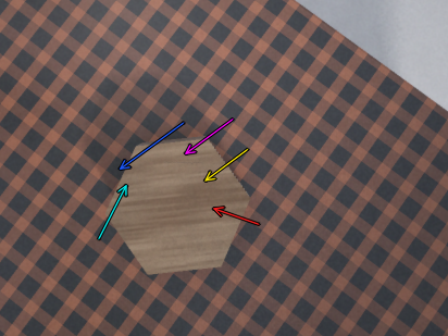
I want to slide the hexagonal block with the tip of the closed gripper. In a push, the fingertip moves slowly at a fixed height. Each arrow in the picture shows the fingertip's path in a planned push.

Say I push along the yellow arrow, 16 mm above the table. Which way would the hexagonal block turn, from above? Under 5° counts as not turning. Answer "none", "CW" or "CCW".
none
